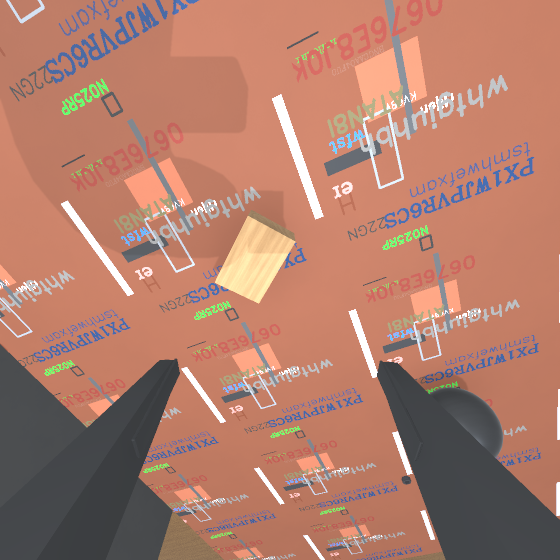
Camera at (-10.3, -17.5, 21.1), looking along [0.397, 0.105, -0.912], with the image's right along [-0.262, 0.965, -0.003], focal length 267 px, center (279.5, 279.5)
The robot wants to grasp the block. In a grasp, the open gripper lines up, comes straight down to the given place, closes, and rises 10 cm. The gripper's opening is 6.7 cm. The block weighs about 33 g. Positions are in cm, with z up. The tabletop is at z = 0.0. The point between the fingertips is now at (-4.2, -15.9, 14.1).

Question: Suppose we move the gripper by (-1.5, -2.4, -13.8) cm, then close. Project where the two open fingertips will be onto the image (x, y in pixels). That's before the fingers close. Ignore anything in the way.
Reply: (212, 219) and (298, 220)

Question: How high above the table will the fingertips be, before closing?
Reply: 0.3 cm

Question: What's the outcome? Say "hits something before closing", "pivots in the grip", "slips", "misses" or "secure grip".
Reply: slips

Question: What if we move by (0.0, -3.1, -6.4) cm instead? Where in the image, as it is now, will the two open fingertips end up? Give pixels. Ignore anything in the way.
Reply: (162, 271) and (285, 272)

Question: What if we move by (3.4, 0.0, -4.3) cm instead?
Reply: (200, 356) and (325, 357)
